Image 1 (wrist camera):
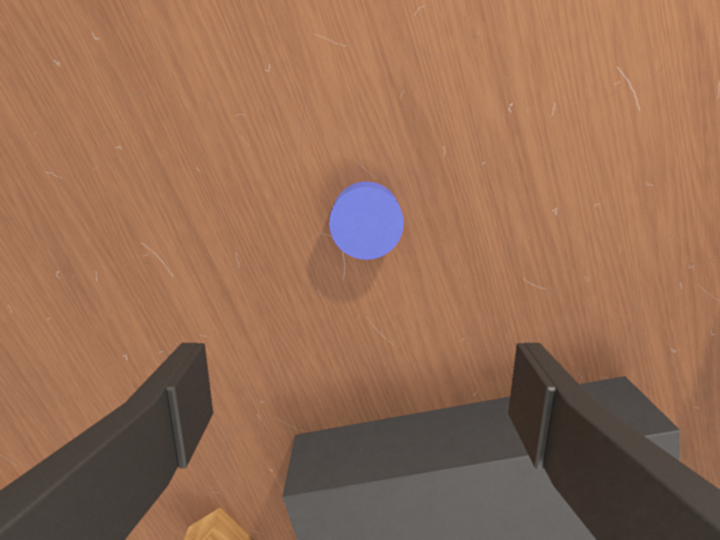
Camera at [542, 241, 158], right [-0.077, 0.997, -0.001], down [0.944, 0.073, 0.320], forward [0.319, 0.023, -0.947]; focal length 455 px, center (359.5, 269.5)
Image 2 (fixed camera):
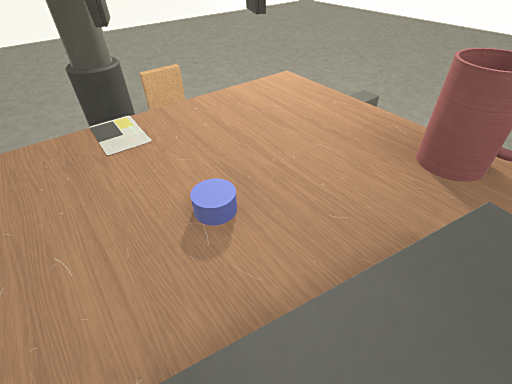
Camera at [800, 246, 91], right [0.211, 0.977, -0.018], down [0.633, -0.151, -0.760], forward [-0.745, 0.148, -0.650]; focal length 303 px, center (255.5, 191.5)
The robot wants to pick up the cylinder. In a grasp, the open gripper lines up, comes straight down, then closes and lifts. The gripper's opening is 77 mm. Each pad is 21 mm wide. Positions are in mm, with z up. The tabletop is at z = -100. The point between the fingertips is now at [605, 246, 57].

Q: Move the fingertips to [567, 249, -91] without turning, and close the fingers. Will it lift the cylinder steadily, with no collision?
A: No

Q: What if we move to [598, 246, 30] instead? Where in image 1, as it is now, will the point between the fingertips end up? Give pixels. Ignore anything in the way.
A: [362, 309]

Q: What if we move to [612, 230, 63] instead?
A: [294, 411]

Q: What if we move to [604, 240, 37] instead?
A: [340, 337]

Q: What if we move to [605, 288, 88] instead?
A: [580, 481]

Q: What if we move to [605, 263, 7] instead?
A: [406, 305]

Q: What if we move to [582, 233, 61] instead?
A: [313, 295]

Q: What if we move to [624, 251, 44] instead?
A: [371, 410]
